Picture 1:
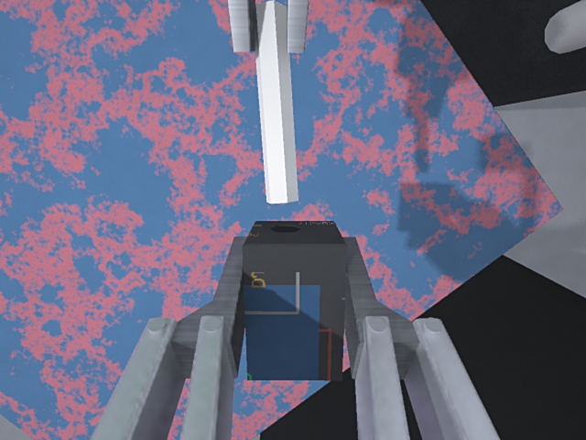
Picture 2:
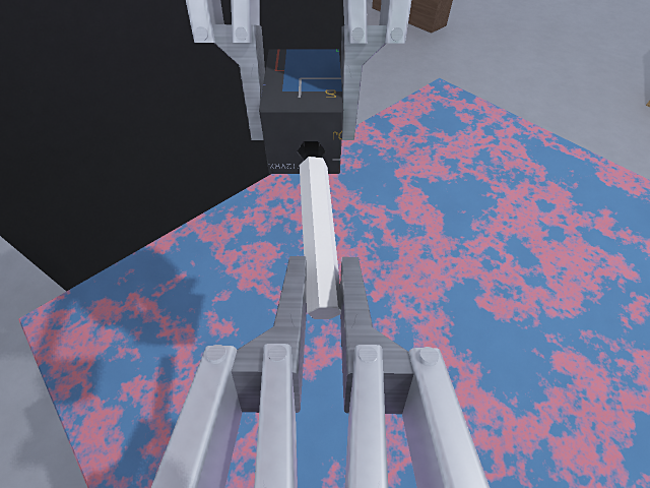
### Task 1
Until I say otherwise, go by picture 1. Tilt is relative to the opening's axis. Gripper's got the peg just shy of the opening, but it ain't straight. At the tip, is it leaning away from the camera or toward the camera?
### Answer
Toward

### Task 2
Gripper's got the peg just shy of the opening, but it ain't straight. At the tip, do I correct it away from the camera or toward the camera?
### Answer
Away

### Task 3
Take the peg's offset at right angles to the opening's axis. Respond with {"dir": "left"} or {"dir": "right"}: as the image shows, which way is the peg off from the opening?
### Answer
{"dir": "left"}

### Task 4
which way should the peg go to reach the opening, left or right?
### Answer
right

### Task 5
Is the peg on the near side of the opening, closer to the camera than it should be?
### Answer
Yes

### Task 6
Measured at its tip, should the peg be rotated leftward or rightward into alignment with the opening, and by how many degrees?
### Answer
Leftward, 3°

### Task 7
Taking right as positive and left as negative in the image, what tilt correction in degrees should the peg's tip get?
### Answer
-3°
